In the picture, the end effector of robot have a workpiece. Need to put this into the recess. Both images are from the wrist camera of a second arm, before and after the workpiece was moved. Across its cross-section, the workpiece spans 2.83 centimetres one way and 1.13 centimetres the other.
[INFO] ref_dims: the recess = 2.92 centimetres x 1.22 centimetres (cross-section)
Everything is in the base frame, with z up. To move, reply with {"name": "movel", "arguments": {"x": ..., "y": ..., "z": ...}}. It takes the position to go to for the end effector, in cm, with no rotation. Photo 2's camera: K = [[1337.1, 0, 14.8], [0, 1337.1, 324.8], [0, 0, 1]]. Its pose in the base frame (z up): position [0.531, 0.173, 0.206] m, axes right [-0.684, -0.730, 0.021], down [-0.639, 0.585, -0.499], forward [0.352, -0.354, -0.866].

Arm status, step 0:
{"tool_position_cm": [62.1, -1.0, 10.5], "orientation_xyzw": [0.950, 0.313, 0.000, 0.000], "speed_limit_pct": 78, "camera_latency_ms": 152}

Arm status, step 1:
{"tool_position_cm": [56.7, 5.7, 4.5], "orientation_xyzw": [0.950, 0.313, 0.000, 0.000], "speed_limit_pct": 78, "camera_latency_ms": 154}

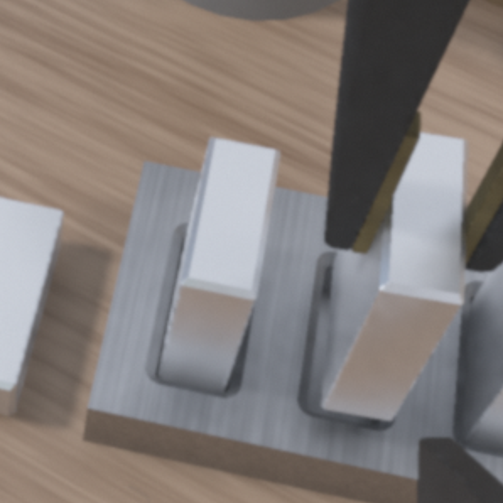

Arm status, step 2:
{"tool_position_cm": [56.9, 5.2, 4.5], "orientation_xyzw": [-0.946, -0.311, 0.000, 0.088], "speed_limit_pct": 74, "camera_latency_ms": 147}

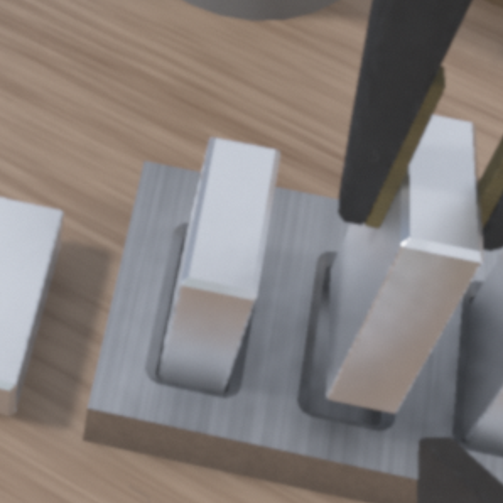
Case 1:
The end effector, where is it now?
[56.9, 5.2, 4.5]
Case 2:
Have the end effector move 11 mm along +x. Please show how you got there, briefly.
Now at [56.9, 5.2, 4.5]
Move by [1.1, 0.0, 0.0]
x: 56.9 + 1.1 = 58.0
y: 5.2 + 0.0 = 5.2
z: 4.5 + 0.0 = 4.5
Answer: {"name": "movel", "arguments": {"x": 58.0, "y": 5.2, "z": 4.5}}
